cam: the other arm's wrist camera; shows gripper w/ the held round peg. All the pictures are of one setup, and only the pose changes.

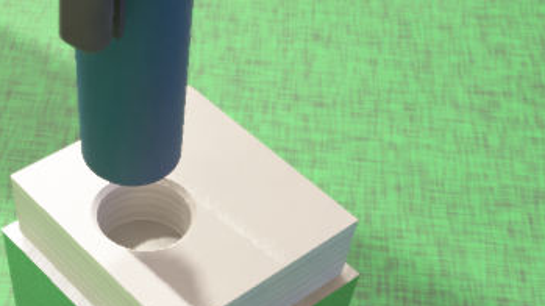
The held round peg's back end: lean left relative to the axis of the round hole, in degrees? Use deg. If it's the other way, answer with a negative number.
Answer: -1

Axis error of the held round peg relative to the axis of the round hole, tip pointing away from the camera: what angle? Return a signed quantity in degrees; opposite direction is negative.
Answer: 5

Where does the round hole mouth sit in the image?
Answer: (144, 211)

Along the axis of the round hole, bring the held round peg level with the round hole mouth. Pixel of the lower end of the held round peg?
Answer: (131, 203)

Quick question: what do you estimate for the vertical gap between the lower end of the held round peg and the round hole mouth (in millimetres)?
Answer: 18 mm

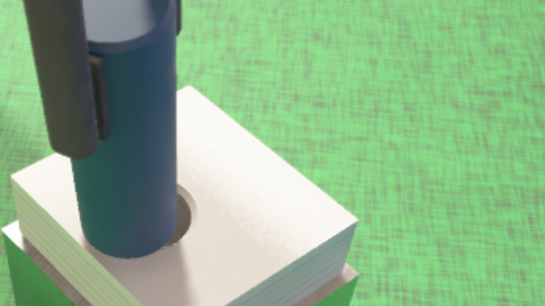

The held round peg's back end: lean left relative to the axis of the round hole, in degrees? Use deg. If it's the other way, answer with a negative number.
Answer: 3

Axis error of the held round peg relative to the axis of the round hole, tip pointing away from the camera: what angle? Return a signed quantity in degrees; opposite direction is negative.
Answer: 6

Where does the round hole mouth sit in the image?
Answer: (144, 211)

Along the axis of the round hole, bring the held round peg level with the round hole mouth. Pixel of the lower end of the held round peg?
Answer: (129, 226)

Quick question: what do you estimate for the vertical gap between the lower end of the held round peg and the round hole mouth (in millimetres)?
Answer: 1 mm

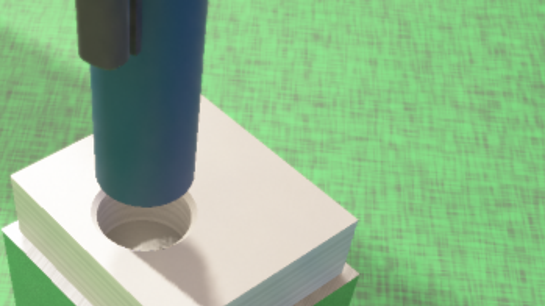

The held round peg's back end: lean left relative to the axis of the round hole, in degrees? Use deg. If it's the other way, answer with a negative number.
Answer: 0

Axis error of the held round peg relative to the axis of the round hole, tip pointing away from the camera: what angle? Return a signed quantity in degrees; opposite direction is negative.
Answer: 0

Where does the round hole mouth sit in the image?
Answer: (144, 211)

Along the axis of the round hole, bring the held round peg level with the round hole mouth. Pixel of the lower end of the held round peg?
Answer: (144, 211)

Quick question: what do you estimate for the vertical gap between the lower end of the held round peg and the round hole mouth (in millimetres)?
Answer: 13 mm

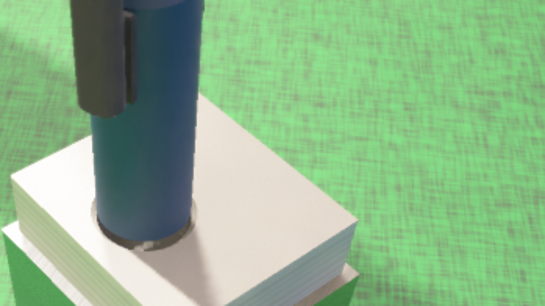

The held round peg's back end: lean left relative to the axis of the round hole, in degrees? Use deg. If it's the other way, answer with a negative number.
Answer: 1

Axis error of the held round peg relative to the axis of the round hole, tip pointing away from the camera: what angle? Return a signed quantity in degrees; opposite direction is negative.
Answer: 0

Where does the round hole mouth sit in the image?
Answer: (144, 211)

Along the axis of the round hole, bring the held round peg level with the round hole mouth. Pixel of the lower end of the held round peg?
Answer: (143, 211)

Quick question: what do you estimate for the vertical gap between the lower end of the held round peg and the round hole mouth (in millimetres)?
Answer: 1 mm

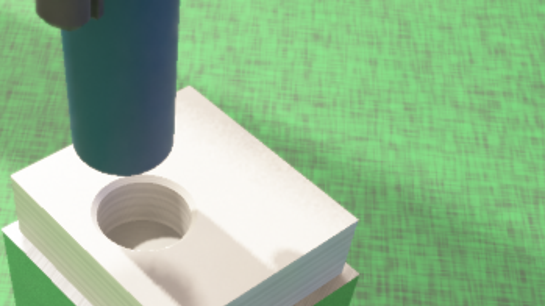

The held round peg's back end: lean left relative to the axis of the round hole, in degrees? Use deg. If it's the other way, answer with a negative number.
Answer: 1

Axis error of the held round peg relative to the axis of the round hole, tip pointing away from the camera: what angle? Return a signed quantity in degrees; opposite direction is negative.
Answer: 5

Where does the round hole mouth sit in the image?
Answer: (144, 211)

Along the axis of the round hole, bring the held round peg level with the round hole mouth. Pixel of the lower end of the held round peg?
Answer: (123, 203)

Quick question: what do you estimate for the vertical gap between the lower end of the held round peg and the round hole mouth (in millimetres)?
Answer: 21 mm
